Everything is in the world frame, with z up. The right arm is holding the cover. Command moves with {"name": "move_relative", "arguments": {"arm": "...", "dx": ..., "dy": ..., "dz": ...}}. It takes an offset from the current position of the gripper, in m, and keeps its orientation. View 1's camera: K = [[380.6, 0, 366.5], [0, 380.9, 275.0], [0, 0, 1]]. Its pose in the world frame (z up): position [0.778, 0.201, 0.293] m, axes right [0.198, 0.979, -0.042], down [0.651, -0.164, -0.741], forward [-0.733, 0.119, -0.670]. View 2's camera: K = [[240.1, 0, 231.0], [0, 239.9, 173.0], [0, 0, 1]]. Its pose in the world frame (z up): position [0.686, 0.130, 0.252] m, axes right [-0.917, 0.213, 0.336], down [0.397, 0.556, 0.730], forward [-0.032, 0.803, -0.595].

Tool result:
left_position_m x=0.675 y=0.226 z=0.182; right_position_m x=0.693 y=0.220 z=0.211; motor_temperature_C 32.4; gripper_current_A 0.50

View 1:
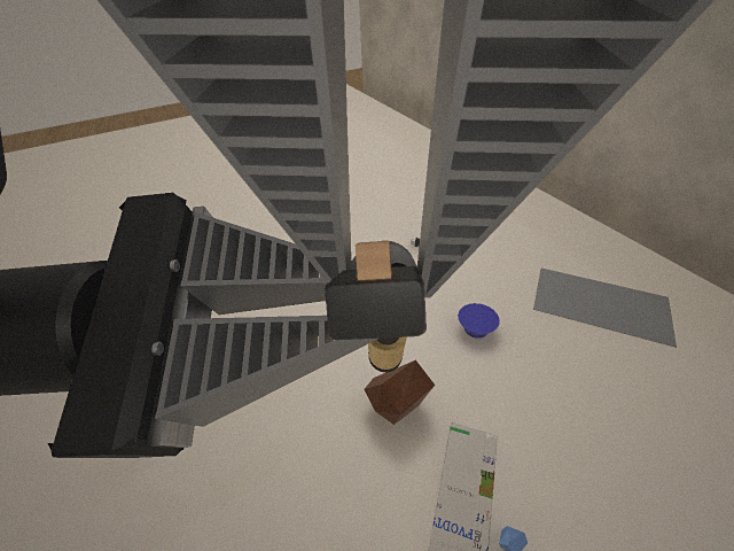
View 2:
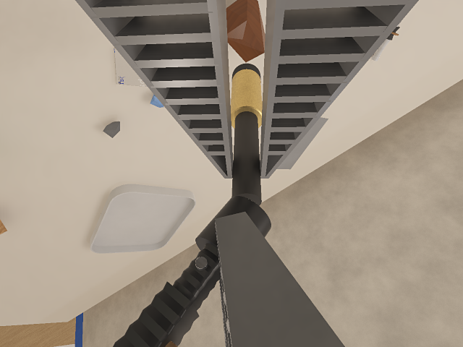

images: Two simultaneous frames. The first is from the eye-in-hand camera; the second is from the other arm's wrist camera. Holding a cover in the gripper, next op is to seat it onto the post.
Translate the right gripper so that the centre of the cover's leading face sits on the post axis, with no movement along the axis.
{"name": "move_relative", "arguments": {"arm": "right", "dx": 0.002, "dy": 0.002, "dz": -0.001}}
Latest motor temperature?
32.4 C
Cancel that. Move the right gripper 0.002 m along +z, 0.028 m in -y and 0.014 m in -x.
{"name": "move_relative", "arguments": {"arm": "right", "dx": -0.014, "dy": -0.028, "dz": 0.002}}
